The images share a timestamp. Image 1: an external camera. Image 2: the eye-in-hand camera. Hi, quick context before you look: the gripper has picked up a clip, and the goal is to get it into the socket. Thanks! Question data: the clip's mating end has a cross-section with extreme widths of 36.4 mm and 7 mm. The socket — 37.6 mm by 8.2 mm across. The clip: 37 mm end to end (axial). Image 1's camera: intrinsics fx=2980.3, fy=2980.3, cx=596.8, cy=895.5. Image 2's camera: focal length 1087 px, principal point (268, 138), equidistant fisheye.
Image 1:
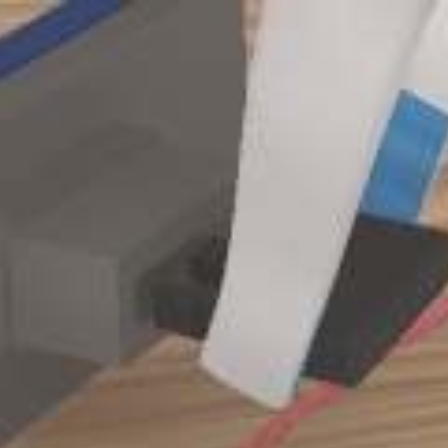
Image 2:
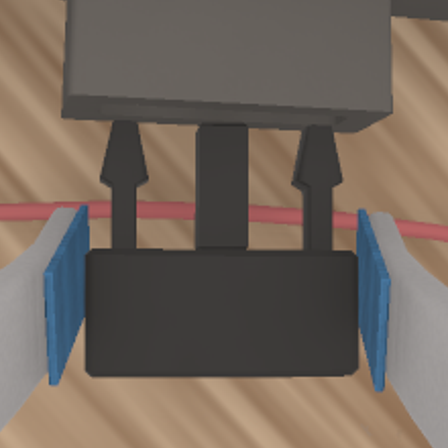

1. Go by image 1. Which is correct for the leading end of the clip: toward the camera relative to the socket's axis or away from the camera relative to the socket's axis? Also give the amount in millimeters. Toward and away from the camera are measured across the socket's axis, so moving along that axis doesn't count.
0 mm
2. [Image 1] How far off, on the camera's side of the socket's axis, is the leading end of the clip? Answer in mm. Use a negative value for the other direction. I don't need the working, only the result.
0
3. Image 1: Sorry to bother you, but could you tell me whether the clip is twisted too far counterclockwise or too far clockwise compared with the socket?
Counterclockwise
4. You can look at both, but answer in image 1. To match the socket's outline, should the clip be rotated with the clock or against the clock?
with
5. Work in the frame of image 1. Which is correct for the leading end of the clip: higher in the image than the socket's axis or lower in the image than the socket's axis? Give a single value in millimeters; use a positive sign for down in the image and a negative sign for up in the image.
0
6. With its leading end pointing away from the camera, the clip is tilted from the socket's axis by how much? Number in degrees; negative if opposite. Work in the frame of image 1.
-1
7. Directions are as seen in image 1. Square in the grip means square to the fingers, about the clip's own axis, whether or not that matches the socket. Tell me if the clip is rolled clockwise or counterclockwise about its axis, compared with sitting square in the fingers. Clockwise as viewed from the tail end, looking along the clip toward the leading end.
clockwise
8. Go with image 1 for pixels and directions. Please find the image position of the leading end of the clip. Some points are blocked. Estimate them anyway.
(199, 263)
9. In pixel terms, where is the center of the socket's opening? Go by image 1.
(191, 262)
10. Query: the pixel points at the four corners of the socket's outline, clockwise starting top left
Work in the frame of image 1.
(134, 280), (243, 200), (245, 245), (136, 328)
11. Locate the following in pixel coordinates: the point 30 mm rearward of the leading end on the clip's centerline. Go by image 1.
(365, 300)
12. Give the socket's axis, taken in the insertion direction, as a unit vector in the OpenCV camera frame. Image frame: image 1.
[-0.93, -0.25, 0.28]
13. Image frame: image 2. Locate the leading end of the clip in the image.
(221, 126)
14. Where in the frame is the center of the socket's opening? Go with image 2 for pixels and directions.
(223, 115)
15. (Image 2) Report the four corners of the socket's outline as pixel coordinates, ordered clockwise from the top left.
(102, 103), (350, 116), (334, 126), (97, 114)
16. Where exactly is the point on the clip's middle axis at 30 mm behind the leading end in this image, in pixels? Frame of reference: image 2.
(221, 326)
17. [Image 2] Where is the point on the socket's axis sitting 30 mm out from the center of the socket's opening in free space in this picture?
(221, 314)
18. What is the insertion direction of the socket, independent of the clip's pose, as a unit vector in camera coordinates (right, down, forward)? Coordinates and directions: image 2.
[0.00, -0.98, 0.17]
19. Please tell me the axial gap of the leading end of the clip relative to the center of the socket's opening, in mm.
2 mm
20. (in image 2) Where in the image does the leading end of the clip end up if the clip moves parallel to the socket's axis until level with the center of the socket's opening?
(221, 115)
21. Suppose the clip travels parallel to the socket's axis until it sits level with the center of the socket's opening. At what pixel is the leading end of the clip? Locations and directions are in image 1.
(190, 261)
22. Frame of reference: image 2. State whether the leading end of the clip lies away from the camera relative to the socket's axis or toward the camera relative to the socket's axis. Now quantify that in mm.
0 mm
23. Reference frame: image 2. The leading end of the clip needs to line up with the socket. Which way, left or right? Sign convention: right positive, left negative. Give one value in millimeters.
0
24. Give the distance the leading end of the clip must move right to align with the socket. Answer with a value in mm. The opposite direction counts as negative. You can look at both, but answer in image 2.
0
